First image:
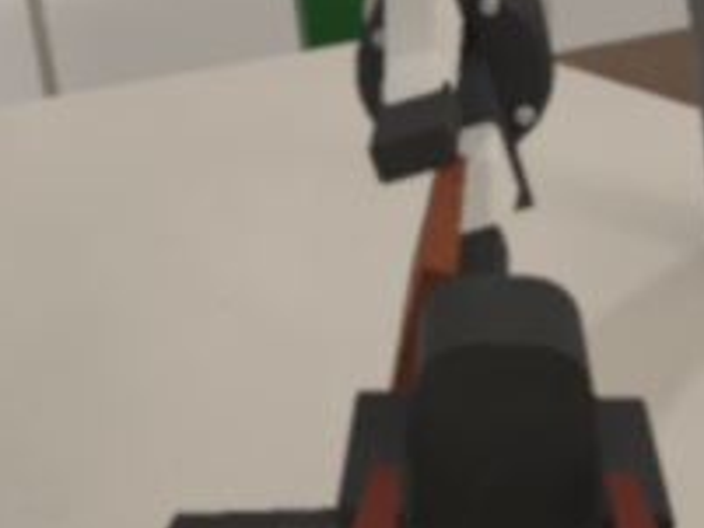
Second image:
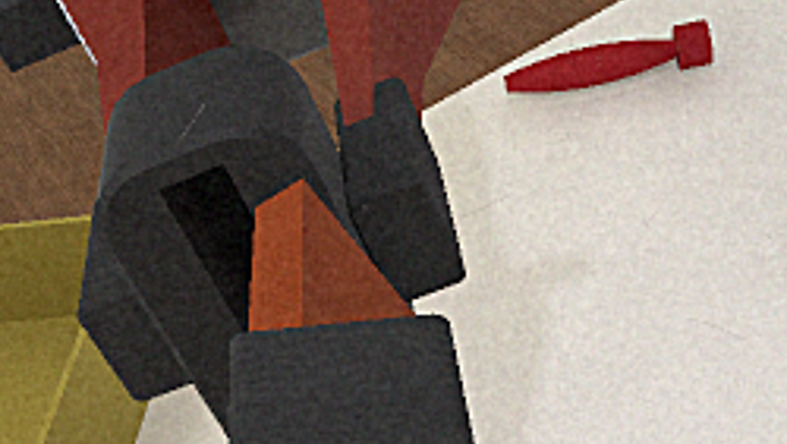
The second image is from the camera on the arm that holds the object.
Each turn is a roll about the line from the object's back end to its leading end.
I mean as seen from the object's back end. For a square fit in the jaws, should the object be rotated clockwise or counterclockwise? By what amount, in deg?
Clockwise, 31°

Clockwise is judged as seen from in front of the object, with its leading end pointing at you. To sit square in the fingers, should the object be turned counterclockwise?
Yes

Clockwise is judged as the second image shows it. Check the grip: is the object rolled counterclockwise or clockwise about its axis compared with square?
Counterclockwise

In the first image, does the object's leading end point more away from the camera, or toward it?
Toward
